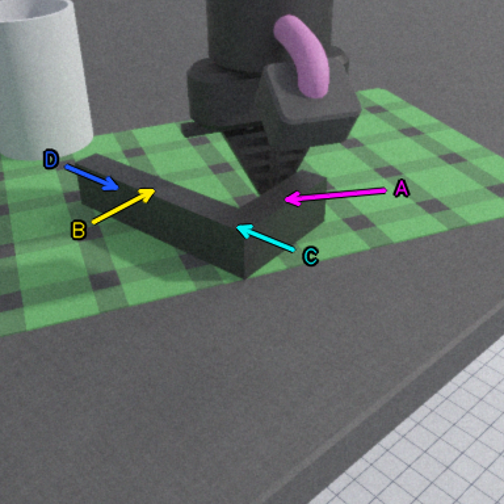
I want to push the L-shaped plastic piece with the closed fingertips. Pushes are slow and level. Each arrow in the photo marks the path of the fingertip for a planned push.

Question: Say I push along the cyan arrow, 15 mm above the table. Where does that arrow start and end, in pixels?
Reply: From [292, 249] to [239, 227]

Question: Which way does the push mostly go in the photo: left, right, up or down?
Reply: left

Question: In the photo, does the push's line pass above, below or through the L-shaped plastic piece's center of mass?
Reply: Through it

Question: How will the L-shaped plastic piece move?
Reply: It slides along with almost no turn.
